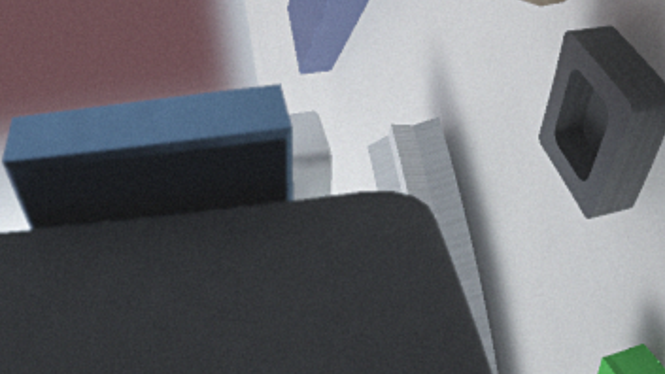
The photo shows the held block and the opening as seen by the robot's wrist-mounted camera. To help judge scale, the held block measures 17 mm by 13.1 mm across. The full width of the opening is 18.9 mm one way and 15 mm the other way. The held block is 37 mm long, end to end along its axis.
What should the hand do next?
It's lined up and straight, so slide it straight in.
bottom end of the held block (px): (323, 166)
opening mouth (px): (579, 125)
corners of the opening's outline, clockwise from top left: (572, 62), (612, 111), (584, 187), (552, 137)
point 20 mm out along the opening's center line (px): (491, 141)
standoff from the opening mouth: 52.2 mm
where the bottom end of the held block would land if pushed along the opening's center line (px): (580, 123)
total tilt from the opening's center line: 0 degrees
